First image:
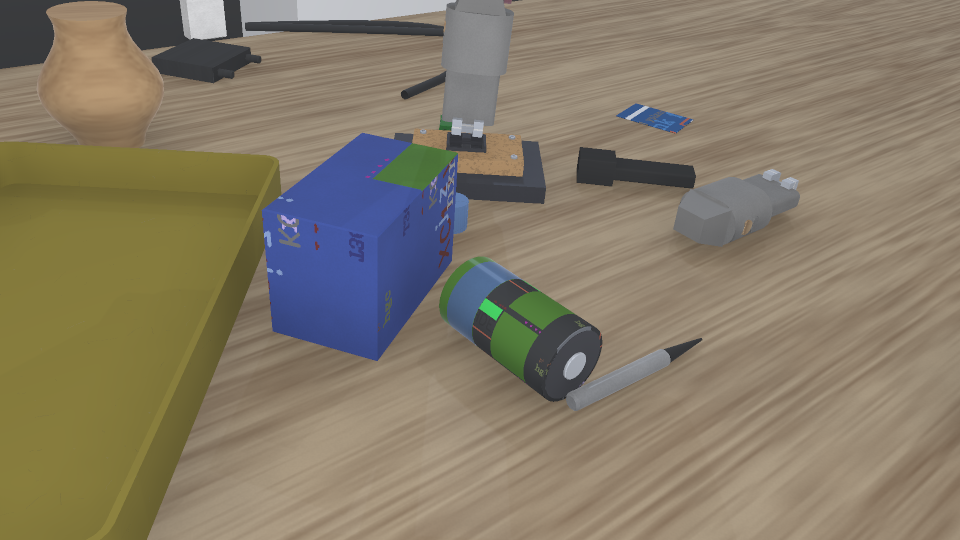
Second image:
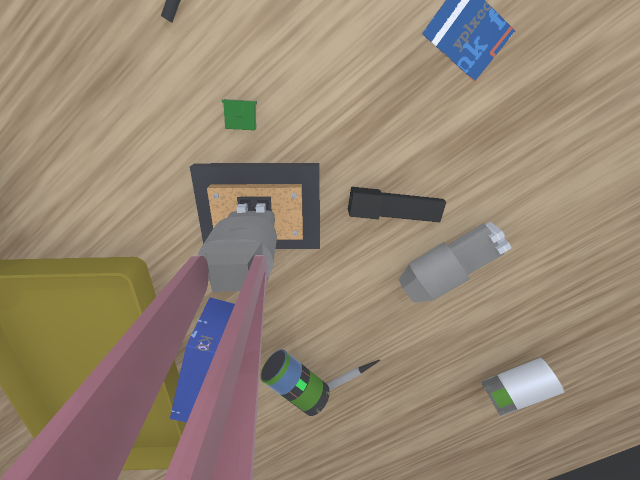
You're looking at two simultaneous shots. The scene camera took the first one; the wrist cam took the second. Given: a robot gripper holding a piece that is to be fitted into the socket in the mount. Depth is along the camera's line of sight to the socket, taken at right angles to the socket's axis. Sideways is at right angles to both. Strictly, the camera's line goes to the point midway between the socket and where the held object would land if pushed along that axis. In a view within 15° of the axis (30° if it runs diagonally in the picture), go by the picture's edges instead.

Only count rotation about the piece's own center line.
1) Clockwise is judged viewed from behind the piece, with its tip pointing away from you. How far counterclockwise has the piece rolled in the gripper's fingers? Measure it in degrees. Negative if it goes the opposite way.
0
